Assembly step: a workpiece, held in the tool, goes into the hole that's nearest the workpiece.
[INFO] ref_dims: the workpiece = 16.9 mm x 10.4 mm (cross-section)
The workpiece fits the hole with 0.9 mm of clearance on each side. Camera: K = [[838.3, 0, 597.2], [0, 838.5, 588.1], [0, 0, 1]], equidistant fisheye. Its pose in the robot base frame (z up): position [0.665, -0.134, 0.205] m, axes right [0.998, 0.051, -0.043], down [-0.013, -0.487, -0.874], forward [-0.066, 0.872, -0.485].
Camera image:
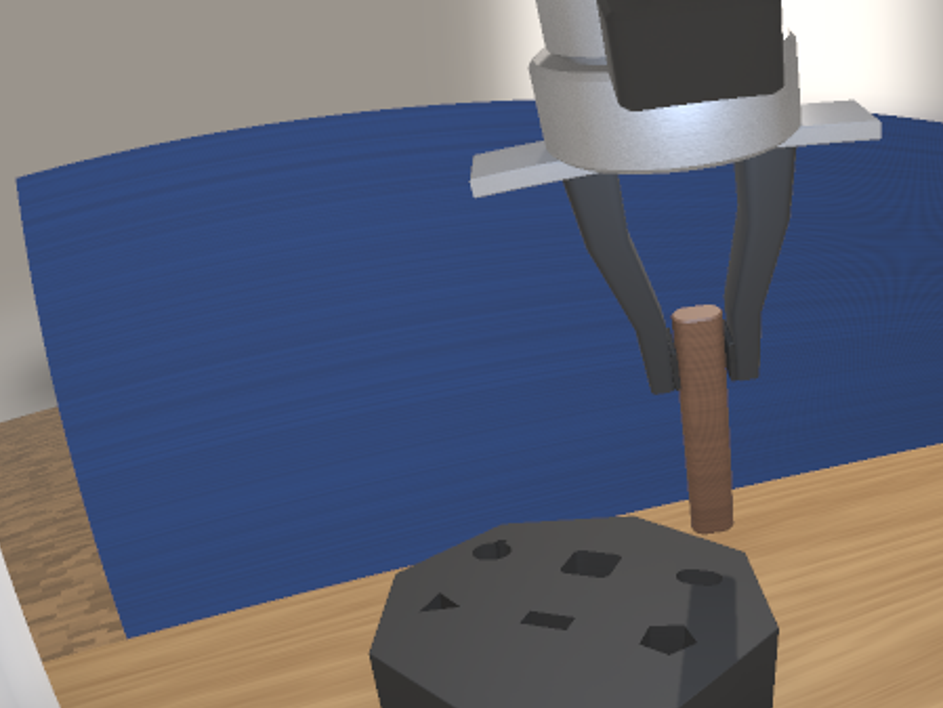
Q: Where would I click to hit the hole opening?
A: [699, 577]
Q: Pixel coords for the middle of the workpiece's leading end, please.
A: [712, 525]
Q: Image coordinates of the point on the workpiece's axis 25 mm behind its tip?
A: [709, 476]
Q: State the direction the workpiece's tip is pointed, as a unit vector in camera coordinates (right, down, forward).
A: [0.14, 0.68, 0.72]
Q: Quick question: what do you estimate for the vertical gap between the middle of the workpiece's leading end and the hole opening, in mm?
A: 16.4
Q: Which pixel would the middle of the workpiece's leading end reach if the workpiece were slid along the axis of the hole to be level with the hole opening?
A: [711, 562]
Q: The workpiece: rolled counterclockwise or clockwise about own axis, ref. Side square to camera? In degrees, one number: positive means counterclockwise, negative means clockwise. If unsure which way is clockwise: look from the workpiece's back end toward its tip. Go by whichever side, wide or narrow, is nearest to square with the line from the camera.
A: +7
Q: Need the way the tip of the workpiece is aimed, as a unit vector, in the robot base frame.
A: [0.08, 0.30, -0.95]
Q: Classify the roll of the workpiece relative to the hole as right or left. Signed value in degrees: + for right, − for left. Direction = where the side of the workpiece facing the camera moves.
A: +22
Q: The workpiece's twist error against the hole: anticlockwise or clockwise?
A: The twist error is anticlockwise.
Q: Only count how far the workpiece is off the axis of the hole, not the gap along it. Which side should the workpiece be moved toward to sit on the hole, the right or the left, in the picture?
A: left
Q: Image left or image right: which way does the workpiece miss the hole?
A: Image right
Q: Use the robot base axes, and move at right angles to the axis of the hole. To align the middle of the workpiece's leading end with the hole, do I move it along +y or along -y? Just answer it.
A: -y
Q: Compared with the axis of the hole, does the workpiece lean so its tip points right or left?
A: right
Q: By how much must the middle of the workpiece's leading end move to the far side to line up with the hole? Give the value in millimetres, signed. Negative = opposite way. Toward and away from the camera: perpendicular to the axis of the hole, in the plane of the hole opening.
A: -13.1
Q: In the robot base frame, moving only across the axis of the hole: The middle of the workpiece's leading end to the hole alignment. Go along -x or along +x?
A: -x
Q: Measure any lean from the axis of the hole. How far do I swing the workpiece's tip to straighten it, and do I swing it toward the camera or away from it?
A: 18°, toward the camera
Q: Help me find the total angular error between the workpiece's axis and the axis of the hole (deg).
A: 18
